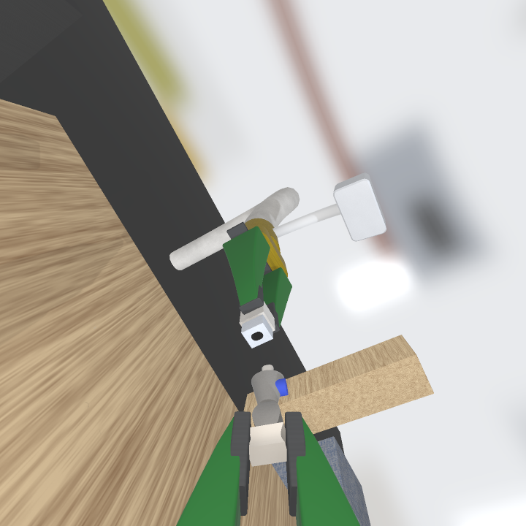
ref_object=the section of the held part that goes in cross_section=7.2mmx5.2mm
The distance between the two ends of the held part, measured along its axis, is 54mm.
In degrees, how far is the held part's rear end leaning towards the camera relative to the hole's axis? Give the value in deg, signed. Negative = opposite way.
2

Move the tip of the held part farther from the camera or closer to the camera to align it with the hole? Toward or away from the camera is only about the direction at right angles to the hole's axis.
Closer

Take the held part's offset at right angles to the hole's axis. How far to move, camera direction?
3 mm toward the camera.

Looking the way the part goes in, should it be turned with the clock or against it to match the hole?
Against it

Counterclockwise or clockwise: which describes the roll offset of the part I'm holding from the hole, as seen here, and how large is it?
Clockwise, 16°.

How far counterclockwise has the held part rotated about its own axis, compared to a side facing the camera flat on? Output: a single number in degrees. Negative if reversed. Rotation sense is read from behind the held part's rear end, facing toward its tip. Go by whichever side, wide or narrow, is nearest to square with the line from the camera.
13

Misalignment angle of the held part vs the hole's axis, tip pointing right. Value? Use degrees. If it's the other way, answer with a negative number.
1

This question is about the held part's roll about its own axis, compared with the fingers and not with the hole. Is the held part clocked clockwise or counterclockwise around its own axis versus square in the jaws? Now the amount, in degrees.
13° counterclockwise

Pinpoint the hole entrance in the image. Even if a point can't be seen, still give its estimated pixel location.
[257, 336]

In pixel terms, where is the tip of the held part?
[267, 368]

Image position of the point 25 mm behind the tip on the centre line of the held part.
[267, 400]

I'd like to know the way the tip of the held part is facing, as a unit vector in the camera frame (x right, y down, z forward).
[0.01, -0.33, 0.94]

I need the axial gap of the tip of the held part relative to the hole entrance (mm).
28

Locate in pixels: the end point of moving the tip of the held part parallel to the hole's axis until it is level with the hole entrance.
[266, 340]
